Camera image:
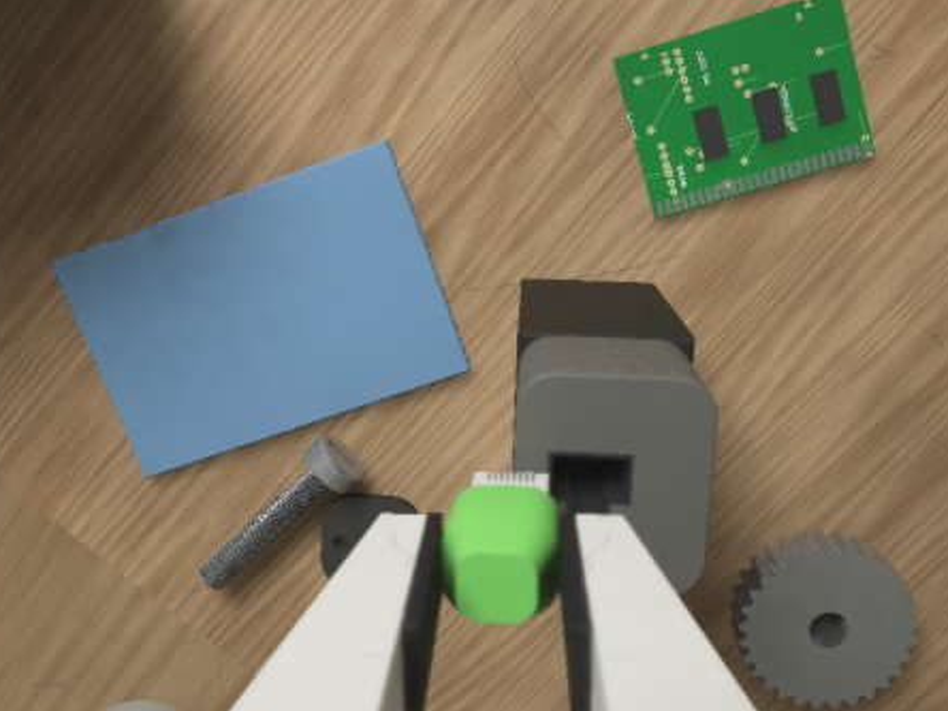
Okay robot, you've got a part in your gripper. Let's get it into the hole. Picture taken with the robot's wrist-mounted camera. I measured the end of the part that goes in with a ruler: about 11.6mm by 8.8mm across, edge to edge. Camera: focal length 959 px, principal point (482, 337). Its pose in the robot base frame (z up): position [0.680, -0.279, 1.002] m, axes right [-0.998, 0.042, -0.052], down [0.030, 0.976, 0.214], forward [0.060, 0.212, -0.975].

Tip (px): (511, 491)
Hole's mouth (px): (589, 478)
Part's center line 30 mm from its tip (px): (497, 577)
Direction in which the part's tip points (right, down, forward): [0.09, -0.21, 0.97]
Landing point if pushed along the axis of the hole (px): (512, 487)
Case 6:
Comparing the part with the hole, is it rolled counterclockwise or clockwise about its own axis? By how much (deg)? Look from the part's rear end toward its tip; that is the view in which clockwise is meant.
Counterclockwise, 2°
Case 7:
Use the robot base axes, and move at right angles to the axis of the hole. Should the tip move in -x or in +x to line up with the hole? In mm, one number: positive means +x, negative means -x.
-12.5
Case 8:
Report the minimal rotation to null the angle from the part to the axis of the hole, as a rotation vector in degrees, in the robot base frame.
[0, -2, 0]
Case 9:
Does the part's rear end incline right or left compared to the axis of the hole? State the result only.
Left
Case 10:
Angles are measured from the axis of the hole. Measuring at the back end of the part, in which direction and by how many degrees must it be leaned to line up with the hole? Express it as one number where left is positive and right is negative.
-2°
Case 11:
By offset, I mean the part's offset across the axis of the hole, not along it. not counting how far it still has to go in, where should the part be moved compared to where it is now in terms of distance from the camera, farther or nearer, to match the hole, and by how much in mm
nearer, 1.1 mm
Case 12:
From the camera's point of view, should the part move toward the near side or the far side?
Toward the near side.
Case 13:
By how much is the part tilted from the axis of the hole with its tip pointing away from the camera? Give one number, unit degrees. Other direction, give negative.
0
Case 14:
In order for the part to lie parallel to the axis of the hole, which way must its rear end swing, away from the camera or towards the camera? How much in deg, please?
0°
